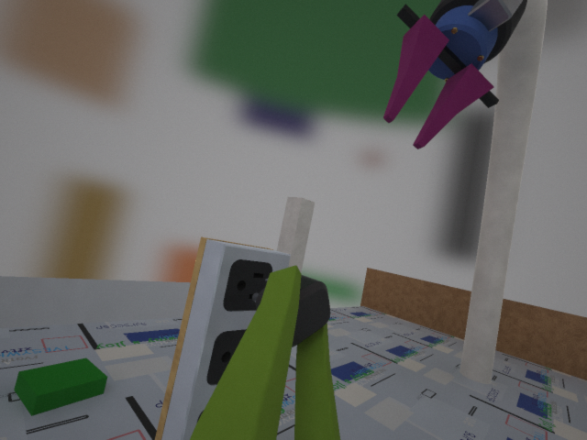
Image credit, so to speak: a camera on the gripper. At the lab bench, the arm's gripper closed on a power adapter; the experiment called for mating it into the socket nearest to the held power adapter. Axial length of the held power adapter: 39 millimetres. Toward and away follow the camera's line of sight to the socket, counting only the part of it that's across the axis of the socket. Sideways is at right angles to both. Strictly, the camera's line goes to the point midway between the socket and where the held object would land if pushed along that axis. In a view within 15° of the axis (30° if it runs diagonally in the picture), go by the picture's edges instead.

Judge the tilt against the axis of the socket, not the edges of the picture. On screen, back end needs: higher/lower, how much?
Higher, 2°
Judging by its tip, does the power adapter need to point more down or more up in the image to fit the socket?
down
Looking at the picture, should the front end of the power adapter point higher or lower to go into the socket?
lower
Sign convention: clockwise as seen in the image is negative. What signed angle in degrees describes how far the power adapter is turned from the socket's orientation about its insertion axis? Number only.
28
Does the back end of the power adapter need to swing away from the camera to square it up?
Yes
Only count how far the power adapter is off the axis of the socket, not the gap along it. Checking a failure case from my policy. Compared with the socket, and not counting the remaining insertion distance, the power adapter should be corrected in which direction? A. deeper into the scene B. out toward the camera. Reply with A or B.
B
